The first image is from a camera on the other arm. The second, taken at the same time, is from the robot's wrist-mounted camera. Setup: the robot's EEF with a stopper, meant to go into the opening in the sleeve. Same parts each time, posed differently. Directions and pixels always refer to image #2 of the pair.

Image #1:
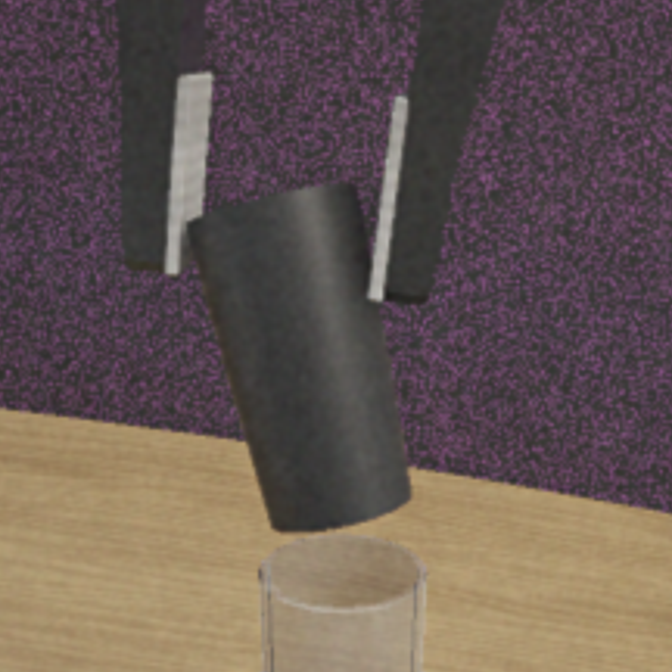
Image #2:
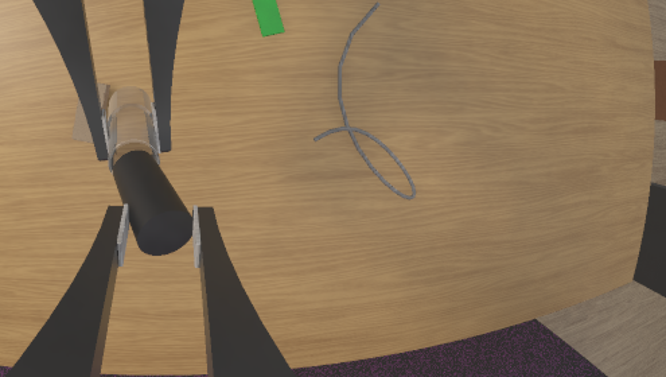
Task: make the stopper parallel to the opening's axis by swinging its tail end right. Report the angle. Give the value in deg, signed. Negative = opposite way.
-14
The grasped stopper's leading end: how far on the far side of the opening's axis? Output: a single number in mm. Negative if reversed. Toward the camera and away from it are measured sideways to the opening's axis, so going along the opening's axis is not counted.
-3
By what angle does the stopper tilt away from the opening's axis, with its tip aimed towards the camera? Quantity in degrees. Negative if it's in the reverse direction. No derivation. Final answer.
8

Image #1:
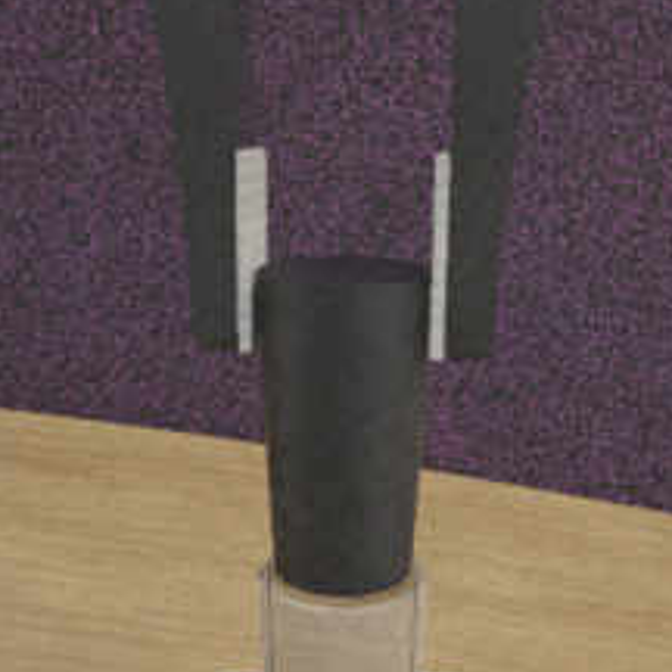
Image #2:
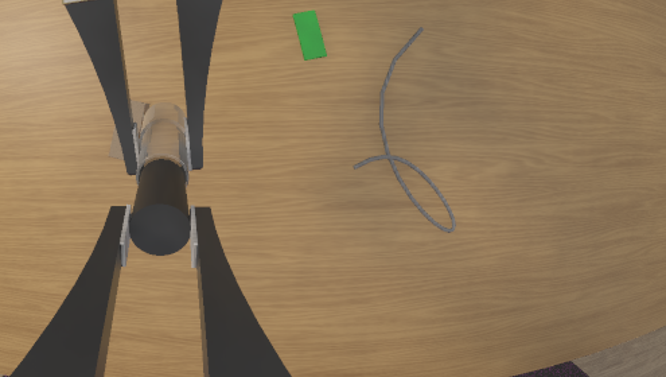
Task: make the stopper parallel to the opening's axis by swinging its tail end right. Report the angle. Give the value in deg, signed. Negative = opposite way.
0
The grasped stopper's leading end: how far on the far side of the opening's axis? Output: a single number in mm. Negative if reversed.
0
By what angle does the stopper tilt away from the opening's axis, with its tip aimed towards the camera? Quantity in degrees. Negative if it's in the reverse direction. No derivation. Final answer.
0

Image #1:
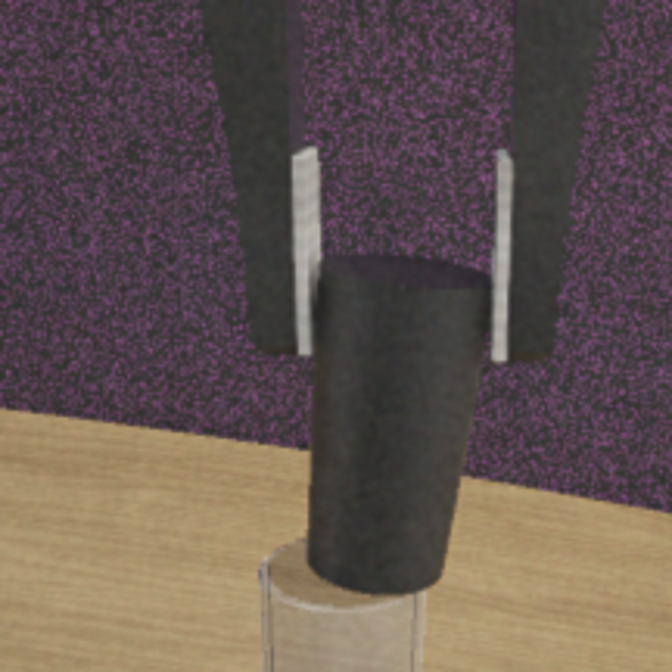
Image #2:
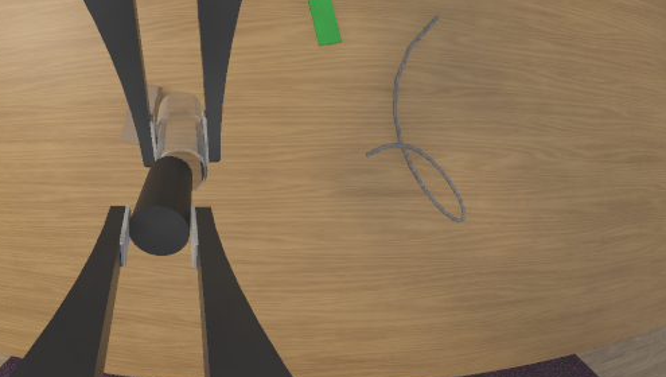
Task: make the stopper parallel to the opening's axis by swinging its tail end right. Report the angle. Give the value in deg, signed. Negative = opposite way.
5
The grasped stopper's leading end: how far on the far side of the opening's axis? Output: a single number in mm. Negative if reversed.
1
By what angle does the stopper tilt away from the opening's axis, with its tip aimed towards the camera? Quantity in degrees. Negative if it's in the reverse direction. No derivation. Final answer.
0

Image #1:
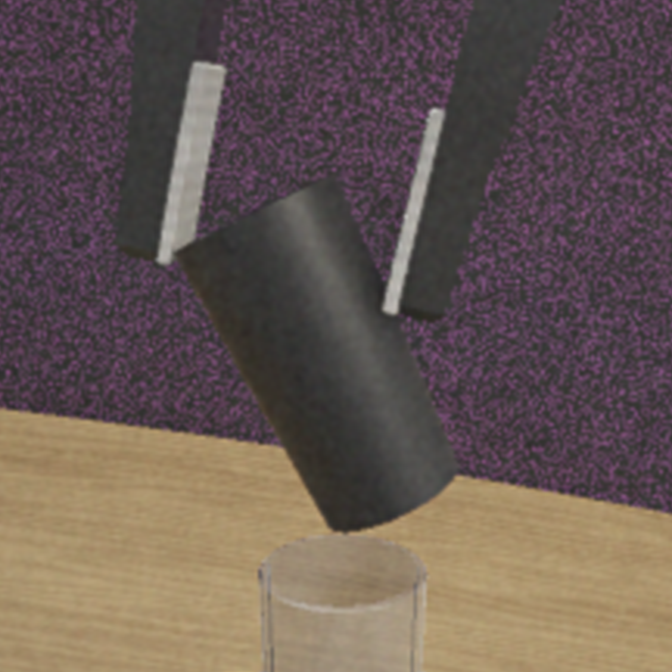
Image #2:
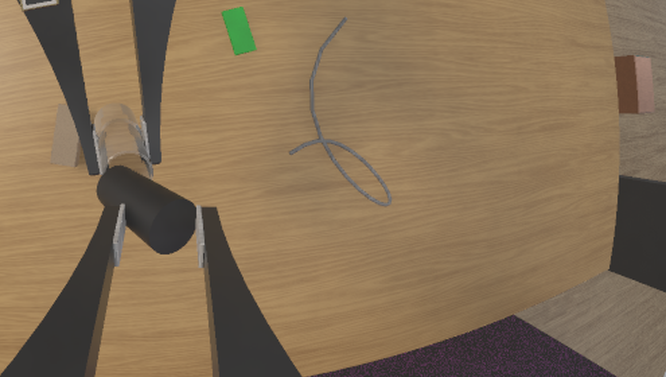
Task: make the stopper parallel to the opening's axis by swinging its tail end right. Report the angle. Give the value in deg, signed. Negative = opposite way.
-25
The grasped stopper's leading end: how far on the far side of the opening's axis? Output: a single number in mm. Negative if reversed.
-2

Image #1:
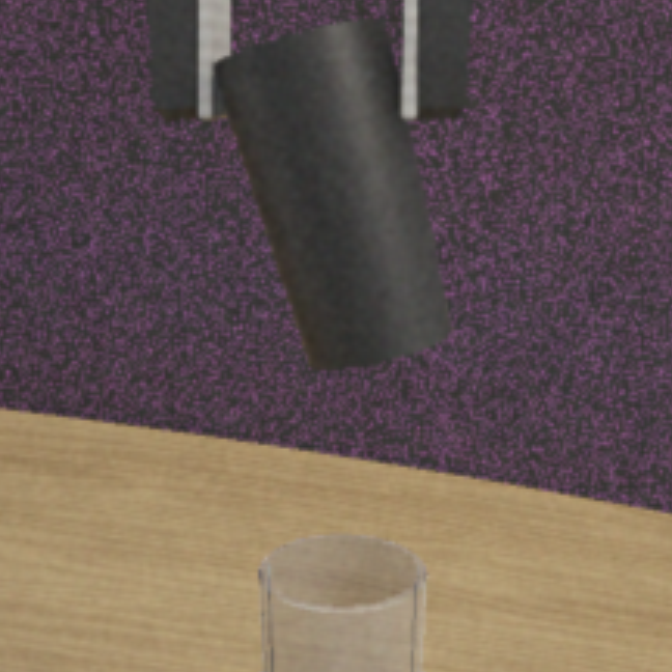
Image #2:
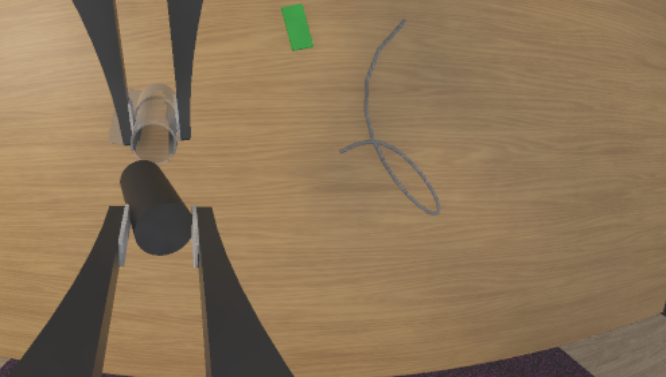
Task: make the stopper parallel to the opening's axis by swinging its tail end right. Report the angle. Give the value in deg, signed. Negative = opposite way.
-15
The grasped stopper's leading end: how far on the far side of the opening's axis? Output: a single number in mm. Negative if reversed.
5
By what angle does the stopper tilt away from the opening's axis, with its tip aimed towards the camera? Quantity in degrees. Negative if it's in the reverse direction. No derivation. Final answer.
-2
